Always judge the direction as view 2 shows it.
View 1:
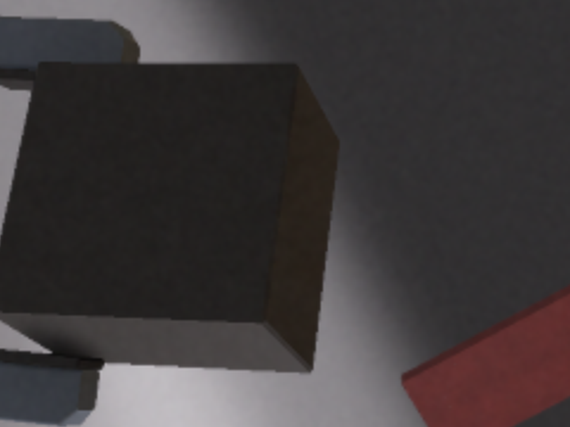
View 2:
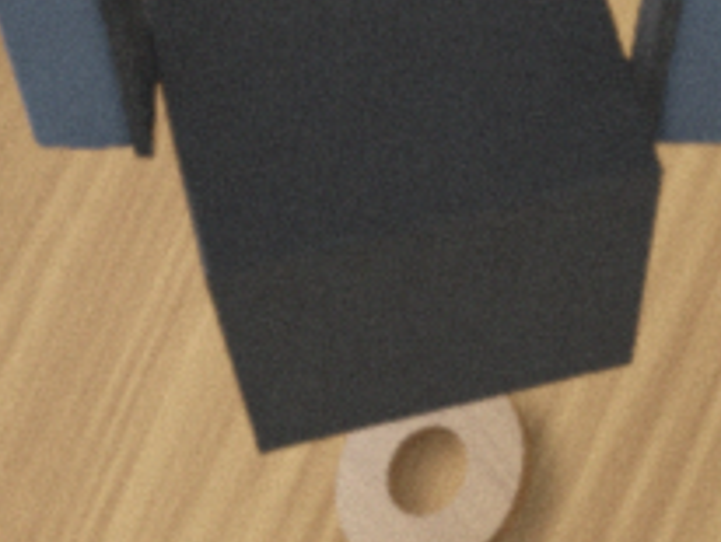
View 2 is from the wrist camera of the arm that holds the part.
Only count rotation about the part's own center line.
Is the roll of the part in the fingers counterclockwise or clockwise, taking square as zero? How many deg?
13 degrees counterclockwise
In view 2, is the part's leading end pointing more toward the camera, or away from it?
away
